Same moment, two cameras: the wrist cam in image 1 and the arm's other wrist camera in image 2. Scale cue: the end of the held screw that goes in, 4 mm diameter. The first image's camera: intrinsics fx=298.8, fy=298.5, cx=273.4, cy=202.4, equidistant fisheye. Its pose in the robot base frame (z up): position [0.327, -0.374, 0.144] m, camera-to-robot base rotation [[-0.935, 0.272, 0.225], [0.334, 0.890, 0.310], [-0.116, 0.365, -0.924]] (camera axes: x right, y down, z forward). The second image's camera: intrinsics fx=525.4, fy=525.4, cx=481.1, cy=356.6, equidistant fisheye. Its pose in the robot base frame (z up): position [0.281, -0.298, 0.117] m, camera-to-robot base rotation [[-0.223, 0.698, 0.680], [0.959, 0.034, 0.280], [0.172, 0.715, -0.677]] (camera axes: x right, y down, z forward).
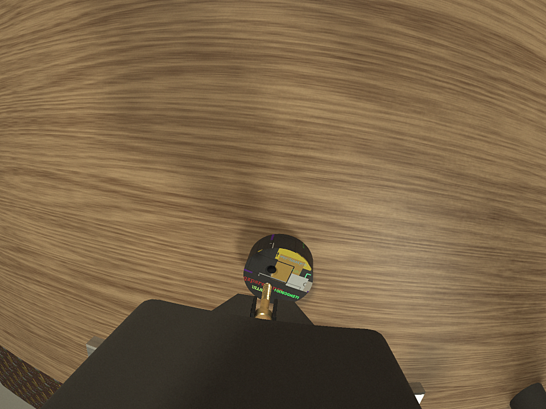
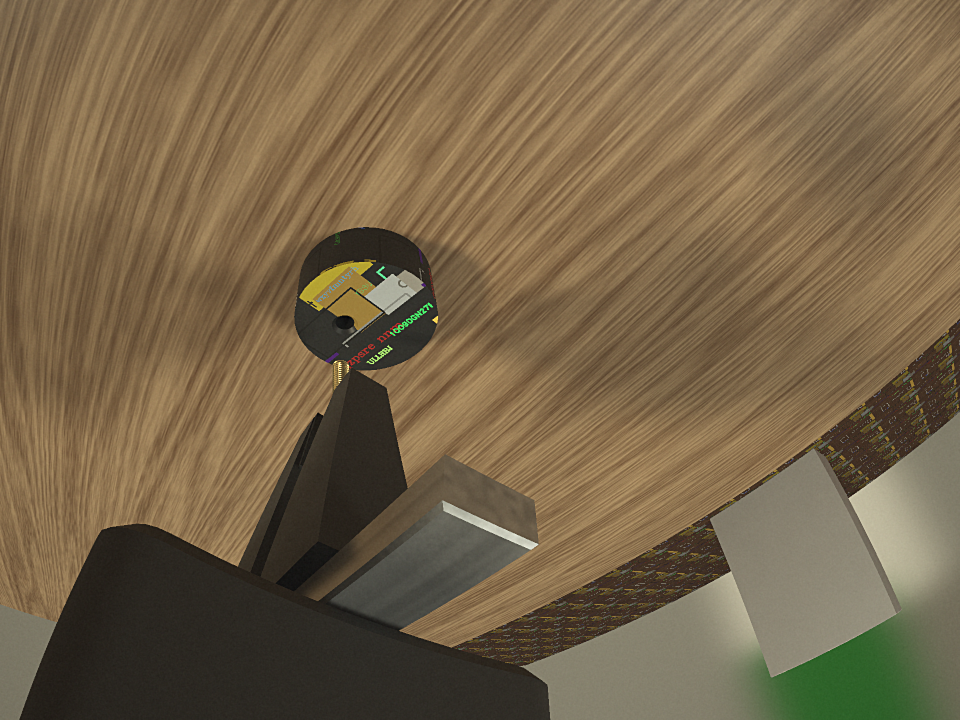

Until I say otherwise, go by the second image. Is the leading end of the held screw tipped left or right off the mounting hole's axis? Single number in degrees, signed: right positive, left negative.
-1
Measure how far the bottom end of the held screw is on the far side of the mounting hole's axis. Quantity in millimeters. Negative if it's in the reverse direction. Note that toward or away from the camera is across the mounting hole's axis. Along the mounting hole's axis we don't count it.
-0.2
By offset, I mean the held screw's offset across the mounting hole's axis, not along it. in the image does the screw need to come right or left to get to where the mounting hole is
right
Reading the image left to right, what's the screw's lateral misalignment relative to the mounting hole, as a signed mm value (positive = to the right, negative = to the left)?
-0.9 mm
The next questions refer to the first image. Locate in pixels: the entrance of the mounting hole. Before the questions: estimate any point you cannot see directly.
[271, 270]
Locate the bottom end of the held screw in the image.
[267, 286]
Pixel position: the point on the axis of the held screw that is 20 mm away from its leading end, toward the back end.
[263, 314]
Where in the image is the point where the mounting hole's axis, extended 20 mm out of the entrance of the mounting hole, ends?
[266, 294]
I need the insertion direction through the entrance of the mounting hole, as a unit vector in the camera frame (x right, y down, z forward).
[0.12, -0.37, 0.92]
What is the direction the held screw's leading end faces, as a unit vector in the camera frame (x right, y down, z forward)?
[0.07, -0.37, 0.93]
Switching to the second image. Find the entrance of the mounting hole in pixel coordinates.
[344, 324]
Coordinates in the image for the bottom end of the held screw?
[340, 365]
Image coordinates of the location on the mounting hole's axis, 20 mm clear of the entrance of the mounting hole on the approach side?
[344, 383]
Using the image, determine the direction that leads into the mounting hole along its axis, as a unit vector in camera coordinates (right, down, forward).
[-0.17, -0.72, 0.68]
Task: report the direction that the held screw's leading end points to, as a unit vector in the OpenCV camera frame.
[-0.20, -0.68, 0.70]
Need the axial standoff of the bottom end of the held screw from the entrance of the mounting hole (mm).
14.5 mm
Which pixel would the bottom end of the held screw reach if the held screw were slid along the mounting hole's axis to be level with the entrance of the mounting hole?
[341, 324]
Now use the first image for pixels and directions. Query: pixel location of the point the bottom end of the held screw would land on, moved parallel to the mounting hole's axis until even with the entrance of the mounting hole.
[271, 269]
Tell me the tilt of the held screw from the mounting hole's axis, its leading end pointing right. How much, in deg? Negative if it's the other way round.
-3
